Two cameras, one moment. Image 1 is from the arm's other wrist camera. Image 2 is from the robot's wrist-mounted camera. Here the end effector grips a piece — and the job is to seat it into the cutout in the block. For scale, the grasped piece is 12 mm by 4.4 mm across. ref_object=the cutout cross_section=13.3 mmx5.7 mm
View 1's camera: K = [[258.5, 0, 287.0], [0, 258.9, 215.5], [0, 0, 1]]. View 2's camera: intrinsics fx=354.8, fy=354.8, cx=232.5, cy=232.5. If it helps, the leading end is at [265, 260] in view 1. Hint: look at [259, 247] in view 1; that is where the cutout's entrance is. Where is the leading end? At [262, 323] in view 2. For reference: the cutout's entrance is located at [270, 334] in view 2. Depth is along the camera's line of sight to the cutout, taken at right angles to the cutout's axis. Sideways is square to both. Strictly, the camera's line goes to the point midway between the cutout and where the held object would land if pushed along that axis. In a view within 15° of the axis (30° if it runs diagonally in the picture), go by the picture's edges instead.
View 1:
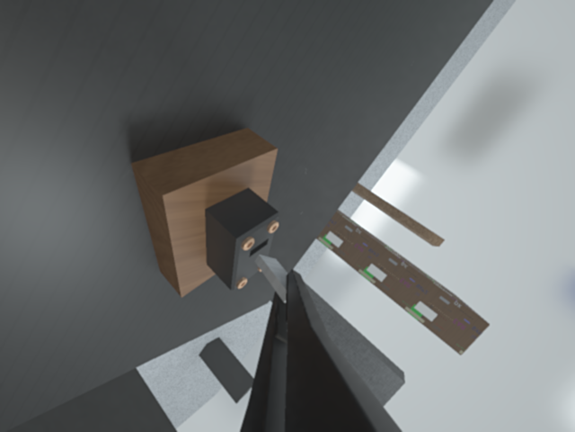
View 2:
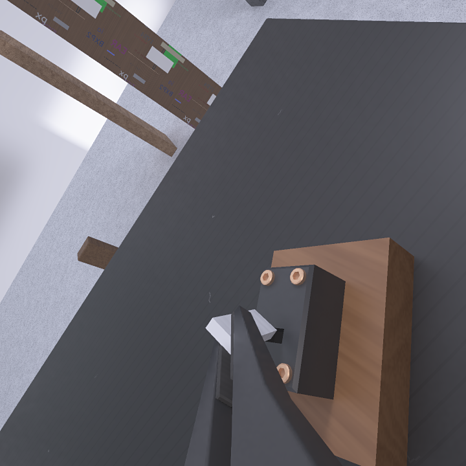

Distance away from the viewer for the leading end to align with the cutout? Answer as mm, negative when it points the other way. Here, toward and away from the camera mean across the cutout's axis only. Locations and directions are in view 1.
-1.9
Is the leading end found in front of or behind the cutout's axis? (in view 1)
Behind
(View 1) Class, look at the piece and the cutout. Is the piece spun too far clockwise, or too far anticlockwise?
clockwise
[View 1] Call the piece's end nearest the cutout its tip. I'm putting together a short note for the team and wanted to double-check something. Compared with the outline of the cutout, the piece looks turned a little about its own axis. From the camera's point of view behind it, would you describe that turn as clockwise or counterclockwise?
Clockwise
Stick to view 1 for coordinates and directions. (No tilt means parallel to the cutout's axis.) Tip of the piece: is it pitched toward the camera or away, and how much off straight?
Away, 25.1°
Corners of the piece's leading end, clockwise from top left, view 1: [259, 254], [275, 259], [271, 265], [254, 261]
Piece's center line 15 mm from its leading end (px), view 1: [279, 278]
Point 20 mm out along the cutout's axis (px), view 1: [286, 272]
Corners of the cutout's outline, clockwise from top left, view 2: [259, 326], [284, 328], [281, 343], [257, 340]
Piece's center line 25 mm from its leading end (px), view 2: [228, 333]
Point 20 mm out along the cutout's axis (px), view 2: [234, 323]
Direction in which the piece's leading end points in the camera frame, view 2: [0.51, 0.09, 0.85]
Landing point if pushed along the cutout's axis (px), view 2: [273, 327]
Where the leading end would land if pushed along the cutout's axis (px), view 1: [256, 252]
